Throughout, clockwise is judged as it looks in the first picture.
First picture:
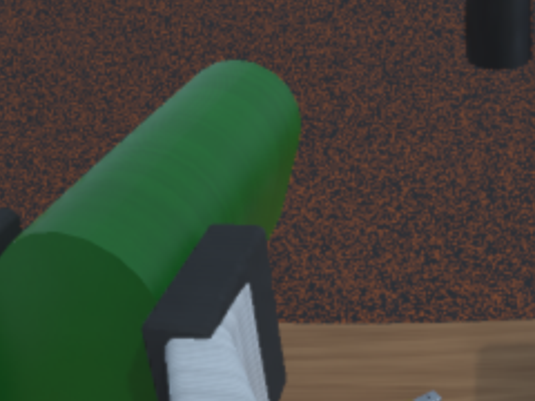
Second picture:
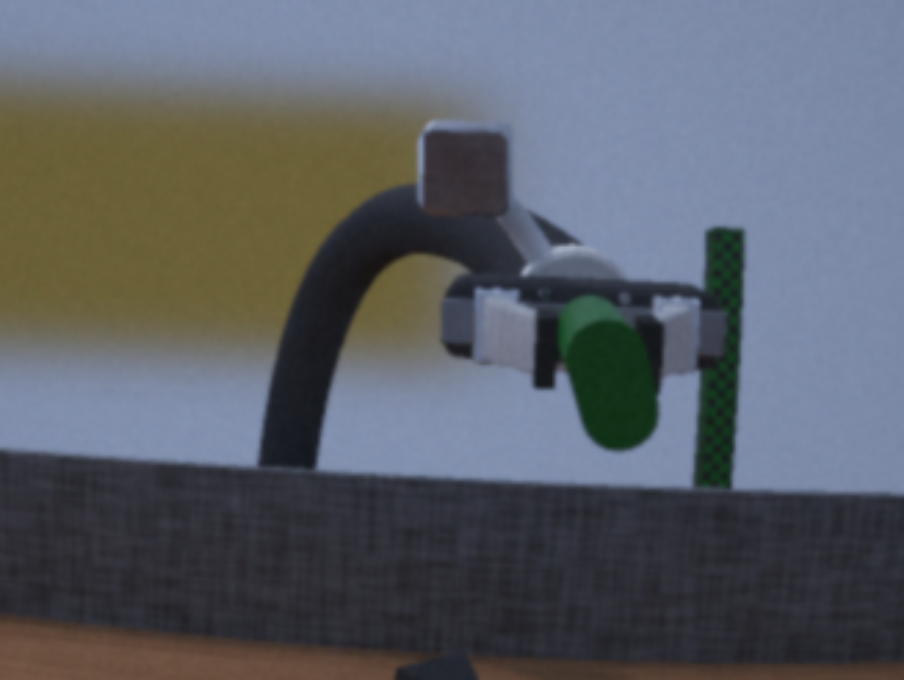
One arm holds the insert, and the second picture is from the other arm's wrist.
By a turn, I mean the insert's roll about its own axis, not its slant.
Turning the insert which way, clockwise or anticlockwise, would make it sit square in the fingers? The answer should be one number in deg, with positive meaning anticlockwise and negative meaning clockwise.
+18.4
